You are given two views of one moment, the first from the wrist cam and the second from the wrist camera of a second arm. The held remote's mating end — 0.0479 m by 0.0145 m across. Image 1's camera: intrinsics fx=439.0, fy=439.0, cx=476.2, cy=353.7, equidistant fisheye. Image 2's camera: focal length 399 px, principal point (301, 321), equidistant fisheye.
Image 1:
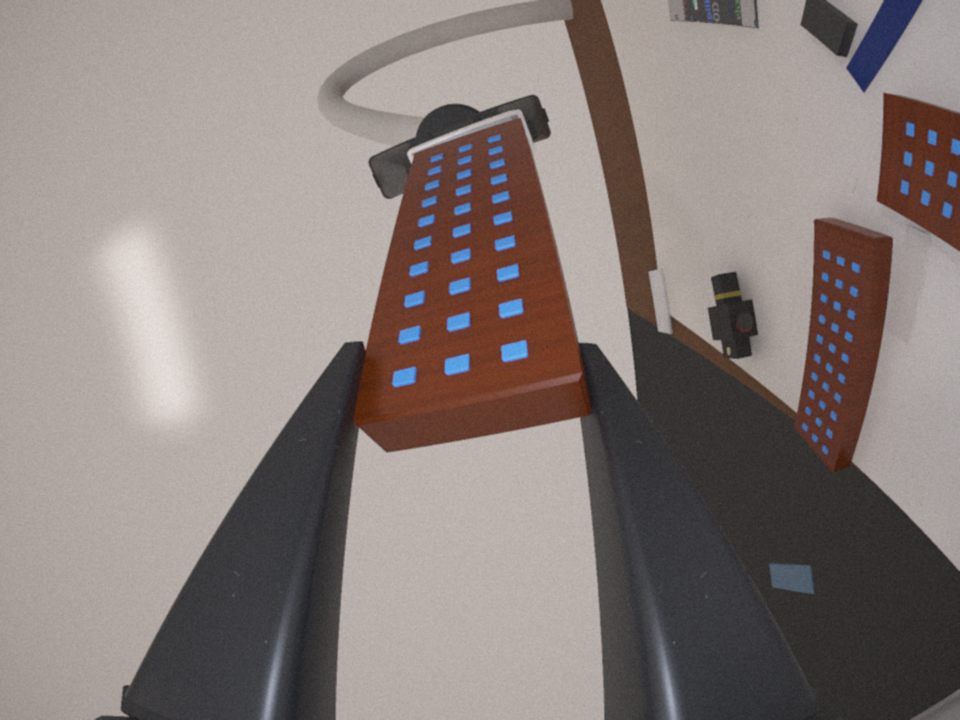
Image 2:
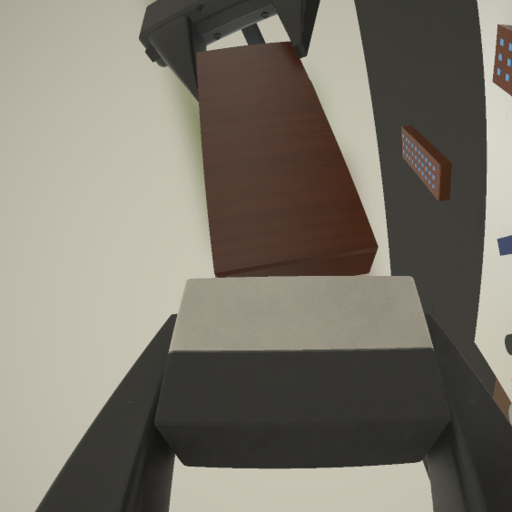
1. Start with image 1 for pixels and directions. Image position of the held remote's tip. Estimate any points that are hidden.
(472, 148)
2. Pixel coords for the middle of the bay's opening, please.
(472, 151)
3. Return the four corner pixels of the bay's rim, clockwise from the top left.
(412, 154), (517, 114), (531, 151), (428, 190)
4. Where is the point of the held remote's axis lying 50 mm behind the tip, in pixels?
(471, 204)
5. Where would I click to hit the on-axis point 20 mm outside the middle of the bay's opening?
(475, 154)
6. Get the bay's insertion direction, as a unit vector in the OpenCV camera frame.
[-0.08, -0.50, 0.86]
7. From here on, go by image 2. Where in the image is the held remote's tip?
(298, 274)
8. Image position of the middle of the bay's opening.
(300, 308)
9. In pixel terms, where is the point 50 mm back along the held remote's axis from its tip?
(270, 160)
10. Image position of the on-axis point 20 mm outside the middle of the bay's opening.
(299, 259)
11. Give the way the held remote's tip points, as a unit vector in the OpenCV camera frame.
[0.21, 0.90, -0.39]
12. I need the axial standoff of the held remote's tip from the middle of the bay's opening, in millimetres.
16 mm
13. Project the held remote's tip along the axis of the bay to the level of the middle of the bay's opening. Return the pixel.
(299, 315)
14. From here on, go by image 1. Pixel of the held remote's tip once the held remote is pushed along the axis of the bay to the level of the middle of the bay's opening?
(469, 146)
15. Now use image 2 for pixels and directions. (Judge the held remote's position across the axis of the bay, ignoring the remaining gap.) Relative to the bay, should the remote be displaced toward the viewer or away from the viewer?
Toward the viewer
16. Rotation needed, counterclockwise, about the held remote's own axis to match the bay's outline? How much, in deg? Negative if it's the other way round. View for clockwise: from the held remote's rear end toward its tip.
0
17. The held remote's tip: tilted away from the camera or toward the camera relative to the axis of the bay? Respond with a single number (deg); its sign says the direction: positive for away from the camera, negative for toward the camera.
17
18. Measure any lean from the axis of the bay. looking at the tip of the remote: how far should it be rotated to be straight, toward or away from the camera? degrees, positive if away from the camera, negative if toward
-17°
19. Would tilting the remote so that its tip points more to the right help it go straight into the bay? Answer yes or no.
no
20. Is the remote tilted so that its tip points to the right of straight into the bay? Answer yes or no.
yes
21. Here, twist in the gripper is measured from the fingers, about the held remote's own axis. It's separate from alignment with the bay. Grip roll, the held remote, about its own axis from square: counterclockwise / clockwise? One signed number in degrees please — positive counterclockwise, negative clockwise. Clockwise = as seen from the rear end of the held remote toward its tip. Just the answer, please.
21
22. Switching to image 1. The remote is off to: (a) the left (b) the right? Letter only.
a
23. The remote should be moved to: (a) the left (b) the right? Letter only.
b
